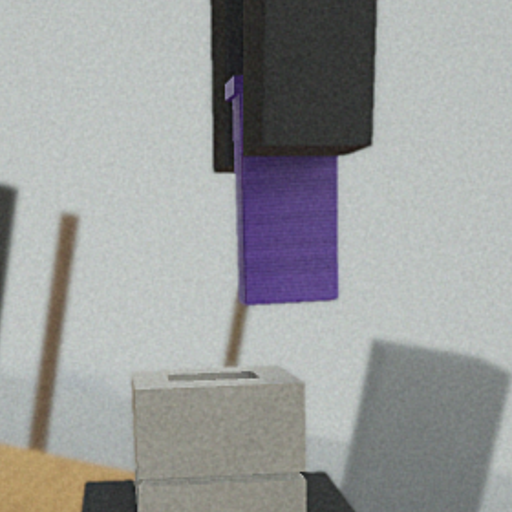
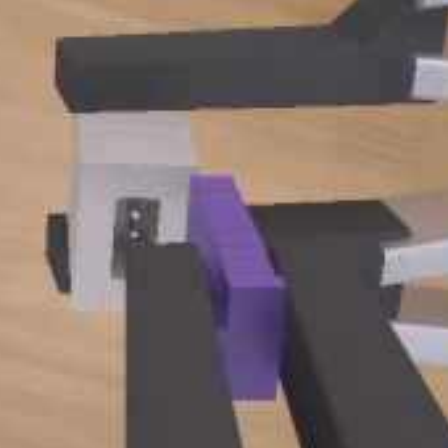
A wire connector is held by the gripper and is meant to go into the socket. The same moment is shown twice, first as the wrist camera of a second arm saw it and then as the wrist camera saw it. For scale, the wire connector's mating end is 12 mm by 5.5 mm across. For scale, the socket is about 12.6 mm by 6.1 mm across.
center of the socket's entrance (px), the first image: (211, 376)
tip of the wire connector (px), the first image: (287, 301)
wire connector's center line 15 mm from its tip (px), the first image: (285, 183)
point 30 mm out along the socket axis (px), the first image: (207, 158)
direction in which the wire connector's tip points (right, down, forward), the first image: [0.06, 0.98, 0.18]
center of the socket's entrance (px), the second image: (135, 239)
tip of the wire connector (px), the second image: (207, 217)
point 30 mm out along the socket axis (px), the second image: (156, 367)
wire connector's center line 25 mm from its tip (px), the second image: (248, 330)
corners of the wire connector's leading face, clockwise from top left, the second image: (189, 174), (233, 174), (225, 259), (182, 259)
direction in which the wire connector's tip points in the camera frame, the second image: [-0.09, -0.35, 0.93]
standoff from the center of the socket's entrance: 11 mm
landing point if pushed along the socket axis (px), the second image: (196, 181)
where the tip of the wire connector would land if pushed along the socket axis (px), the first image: (288, 382)

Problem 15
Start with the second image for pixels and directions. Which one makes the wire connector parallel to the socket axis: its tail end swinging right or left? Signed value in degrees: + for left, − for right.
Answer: 1

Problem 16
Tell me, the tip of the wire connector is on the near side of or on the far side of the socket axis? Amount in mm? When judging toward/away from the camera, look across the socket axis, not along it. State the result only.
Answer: near side, 6 mm

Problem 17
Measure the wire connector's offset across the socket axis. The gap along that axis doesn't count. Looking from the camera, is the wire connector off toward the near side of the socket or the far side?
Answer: Near side

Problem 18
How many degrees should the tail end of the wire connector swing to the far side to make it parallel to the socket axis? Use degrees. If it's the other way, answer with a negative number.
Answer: -2

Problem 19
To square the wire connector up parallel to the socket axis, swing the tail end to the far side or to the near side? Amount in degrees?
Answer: near side, 2°

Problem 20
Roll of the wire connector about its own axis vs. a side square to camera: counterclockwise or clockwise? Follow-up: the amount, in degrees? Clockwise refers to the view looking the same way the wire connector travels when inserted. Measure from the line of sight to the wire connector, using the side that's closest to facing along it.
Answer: clockwise, 22°

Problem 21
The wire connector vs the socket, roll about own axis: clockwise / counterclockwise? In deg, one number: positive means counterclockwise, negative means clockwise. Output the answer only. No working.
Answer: 1

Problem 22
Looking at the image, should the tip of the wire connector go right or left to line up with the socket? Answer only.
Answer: left

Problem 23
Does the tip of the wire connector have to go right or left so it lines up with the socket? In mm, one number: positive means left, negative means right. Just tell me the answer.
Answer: 10

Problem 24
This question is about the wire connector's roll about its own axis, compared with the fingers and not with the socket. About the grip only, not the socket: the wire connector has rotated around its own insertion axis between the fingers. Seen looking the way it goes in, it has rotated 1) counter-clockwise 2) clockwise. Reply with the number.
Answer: 2

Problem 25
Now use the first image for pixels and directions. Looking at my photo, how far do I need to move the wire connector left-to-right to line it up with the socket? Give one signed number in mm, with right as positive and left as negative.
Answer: -10 mm
